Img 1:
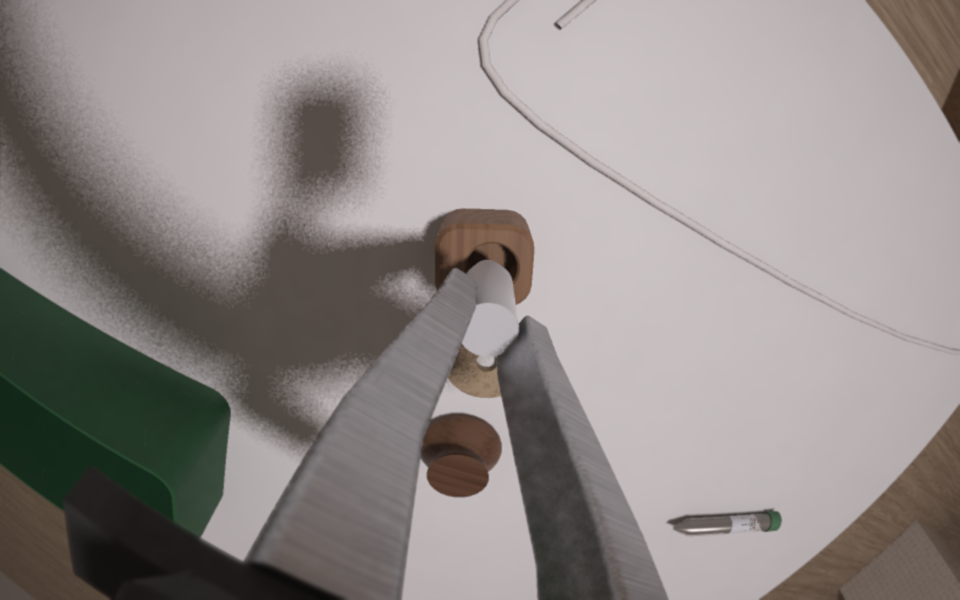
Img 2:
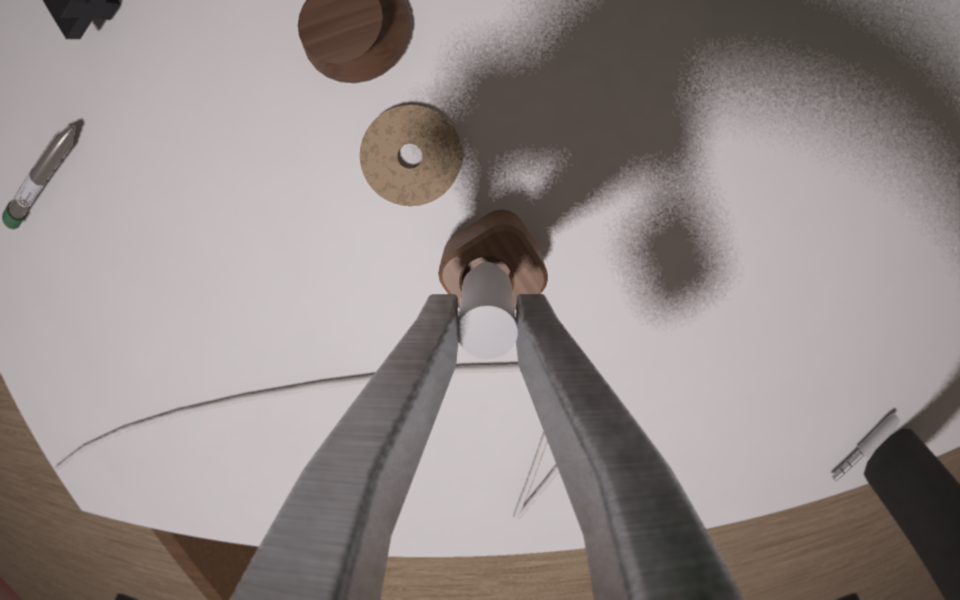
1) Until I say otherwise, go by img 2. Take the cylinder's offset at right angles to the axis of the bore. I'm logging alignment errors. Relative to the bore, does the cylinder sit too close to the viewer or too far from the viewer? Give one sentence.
It sits too close to the viewer.
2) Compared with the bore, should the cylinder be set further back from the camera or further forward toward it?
Further back
